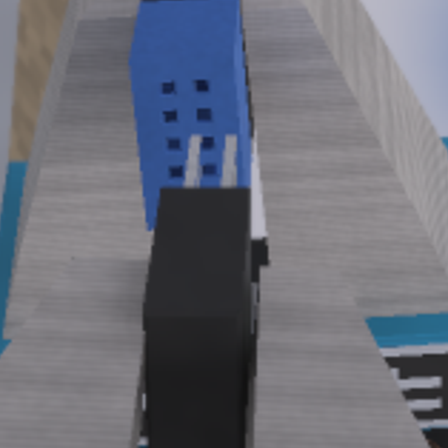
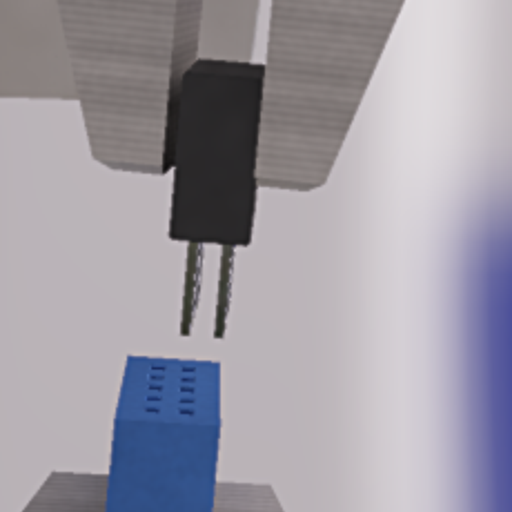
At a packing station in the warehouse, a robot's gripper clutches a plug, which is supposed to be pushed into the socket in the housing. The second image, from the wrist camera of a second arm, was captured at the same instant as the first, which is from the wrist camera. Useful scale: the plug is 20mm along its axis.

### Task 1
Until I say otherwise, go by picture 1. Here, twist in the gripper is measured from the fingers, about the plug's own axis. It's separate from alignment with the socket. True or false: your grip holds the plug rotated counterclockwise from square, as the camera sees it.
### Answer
True
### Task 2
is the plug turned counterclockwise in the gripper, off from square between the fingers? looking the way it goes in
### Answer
yes
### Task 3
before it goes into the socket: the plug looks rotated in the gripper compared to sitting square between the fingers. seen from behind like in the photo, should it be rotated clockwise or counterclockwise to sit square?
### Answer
clockwise
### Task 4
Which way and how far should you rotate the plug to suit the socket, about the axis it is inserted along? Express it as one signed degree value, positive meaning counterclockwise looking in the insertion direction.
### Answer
+3°
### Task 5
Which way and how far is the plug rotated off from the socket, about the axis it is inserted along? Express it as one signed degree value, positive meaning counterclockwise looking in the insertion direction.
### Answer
-3°
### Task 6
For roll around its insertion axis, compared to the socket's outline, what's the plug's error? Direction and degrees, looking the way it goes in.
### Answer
Clockwise 3°
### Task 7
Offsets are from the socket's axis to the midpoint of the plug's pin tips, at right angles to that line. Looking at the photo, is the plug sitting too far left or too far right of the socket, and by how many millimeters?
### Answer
Too far right, 2.3 mm
